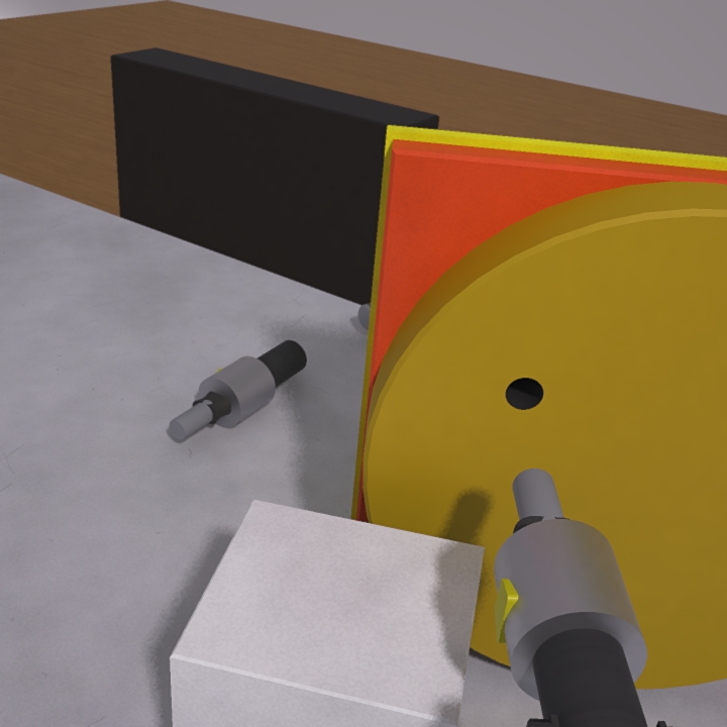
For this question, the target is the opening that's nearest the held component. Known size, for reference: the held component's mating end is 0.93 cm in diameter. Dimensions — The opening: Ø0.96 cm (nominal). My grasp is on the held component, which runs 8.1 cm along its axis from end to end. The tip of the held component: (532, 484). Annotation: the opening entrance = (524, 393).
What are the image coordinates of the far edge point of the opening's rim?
(527, 409)
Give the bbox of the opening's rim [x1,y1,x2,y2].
[505, 377, 543, 409]
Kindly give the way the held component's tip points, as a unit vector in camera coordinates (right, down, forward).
[0.01, -0.50, 0.87]
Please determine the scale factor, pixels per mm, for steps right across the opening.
4.0
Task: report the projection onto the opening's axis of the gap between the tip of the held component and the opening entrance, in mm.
30.3
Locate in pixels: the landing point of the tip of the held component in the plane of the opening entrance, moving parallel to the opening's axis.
(520, 411)
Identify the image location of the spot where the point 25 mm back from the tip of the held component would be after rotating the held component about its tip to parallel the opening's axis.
(544, 559)
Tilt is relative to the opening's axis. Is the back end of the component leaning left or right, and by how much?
Right, 3°
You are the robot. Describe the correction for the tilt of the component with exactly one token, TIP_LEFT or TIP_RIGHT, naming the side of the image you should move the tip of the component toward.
TIP_RIGHT
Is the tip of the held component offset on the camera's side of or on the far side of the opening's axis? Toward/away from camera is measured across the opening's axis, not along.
Far side
